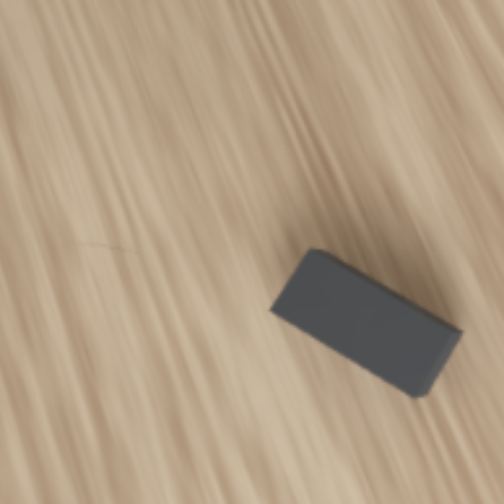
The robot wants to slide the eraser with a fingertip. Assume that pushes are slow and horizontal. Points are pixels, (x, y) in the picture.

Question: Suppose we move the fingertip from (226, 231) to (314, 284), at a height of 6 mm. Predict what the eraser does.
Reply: It slides along with almost no turn.
